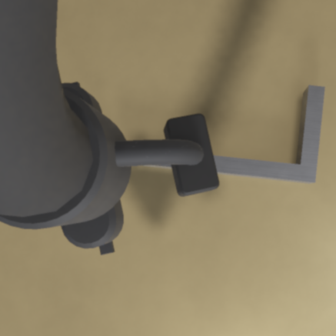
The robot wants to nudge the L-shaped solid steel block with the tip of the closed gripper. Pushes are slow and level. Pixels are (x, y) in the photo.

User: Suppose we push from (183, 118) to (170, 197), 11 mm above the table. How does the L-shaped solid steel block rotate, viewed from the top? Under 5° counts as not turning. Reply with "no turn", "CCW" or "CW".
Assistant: CCW

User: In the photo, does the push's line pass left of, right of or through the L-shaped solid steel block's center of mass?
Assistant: Left of it

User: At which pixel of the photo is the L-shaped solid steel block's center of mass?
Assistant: (248, 154)

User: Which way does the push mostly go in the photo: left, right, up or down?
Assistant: down
